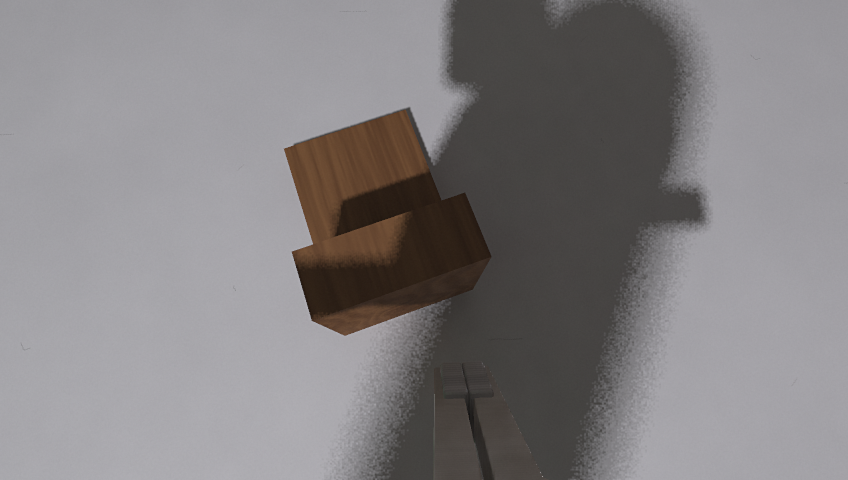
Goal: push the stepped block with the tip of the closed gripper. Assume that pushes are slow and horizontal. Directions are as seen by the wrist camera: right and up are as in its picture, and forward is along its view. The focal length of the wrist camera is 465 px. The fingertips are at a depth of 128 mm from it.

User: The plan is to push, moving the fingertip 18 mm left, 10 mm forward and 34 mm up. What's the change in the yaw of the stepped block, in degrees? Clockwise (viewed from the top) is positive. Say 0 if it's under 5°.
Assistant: 0
